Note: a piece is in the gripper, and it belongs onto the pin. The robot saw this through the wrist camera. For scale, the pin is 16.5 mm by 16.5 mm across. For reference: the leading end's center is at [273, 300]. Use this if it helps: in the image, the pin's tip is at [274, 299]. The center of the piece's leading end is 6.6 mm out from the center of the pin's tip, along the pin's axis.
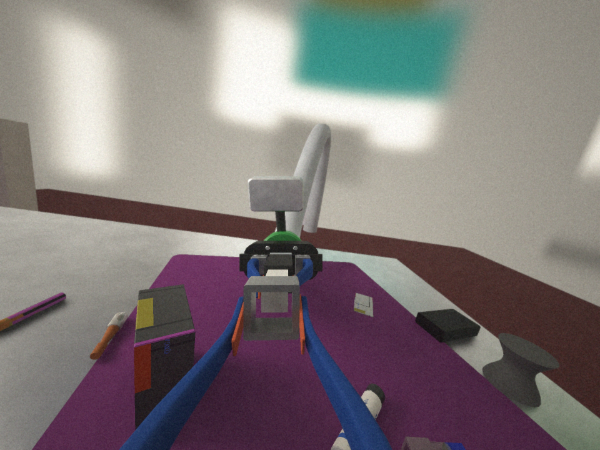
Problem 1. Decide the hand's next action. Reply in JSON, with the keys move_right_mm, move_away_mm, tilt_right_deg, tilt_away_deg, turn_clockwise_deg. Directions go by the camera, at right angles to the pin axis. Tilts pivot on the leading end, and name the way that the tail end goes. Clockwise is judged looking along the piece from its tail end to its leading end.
{"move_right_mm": 0.4, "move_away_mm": 1.9, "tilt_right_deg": 0, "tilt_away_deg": 0, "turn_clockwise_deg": 0}
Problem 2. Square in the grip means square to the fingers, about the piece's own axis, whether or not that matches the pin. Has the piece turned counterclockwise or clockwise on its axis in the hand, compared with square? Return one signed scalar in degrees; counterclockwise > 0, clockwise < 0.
0
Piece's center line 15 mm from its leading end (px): [271, 310]
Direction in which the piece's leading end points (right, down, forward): [-0.05, -0.02, 1.00]
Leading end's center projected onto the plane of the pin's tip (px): [274, 296]
